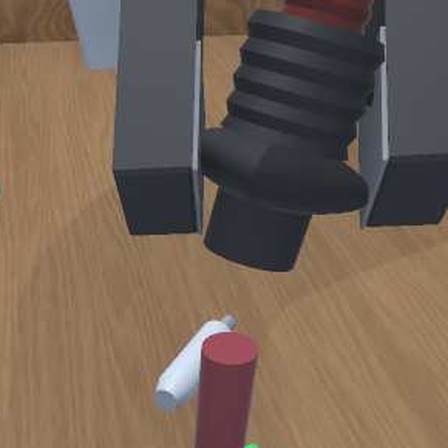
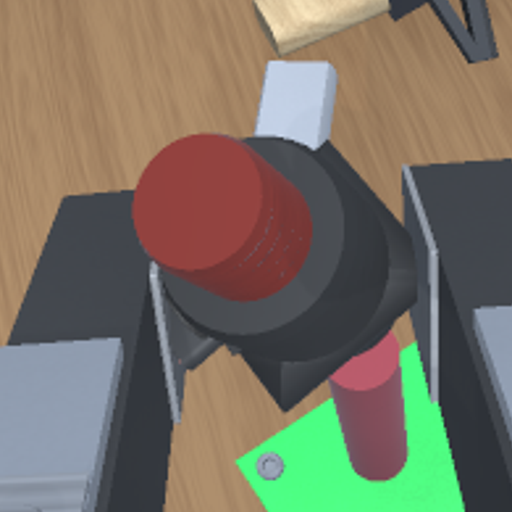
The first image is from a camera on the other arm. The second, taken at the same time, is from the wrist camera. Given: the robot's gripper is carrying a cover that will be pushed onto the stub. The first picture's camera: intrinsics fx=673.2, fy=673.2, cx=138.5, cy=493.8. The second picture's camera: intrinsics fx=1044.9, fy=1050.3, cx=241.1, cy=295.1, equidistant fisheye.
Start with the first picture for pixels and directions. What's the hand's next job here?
Tilt the cover's back end 11° left and 14° towards the camera, pivoting on its lower end. Move the cover 1.5 mm left. Then push it straight on.
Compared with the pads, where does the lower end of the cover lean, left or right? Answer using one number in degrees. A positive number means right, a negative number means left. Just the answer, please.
-17
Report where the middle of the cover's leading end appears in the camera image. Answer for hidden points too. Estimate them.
(248, 255)
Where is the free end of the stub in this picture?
(230, 347)
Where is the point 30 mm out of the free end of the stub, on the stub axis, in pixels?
(245, 207)
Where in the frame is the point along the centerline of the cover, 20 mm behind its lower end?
(284, 140)
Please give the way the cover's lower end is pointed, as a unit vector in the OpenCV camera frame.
[-0.23, 0.81, 0.55]
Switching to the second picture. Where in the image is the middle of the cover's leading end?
(339, 295)
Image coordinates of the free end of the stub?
(360, 353)
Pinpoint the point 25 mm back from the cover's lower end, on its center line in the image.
(282, 257)
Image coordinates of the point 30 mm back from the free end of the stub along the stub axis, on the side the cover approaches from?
(345, 266)
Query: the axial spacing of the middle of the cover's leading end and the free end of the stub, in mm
21.0
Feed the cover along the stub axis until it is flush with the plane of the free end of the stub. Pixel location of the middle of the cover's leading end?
(351, 352)
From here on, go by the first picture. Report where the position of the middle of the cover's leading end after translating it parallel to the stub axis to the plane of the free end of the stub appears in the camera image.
(236, 349)
